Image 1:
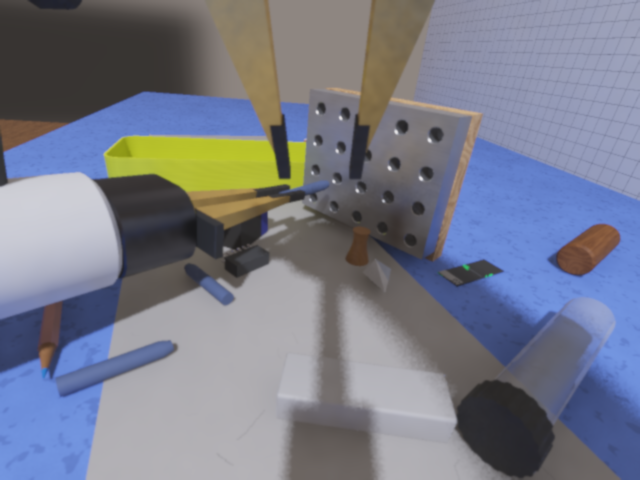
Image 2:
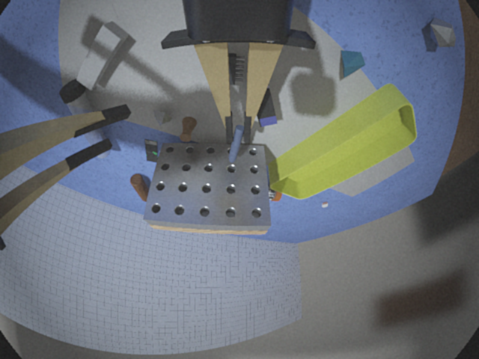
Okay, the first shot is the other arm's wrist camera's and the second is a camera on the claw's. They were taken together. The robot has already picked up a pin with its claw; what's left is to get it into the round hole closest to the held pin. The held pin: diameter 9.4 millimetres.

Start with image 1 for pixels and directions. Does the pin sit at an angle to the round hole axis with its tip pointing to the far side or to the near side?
near side
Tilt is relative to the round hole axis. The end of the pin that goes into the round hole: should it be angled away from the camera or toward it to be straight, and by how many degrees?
Away from the camera, 9°
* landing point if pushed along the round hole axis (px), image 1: [336, 181]
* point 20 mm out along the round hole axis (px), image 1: [322, 182]
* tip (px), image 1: [327, 183]
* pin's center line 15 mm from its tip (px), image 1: [314, 187]
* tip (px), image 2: [231, 160]
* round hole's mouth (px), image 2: [231, 168]
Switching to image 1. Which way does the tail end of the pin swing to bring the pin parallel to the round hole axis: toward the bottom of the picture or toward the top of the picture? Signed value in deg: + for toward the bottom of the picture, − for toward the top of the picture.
-2
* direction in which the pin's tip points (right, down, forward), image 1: [0.78, -0.32, 0.54]
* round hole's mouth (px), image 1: [337, 178]
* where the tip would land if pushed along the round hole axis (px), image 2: [231, 166]
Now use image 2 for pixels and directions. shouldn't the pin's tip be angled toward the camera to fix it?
no
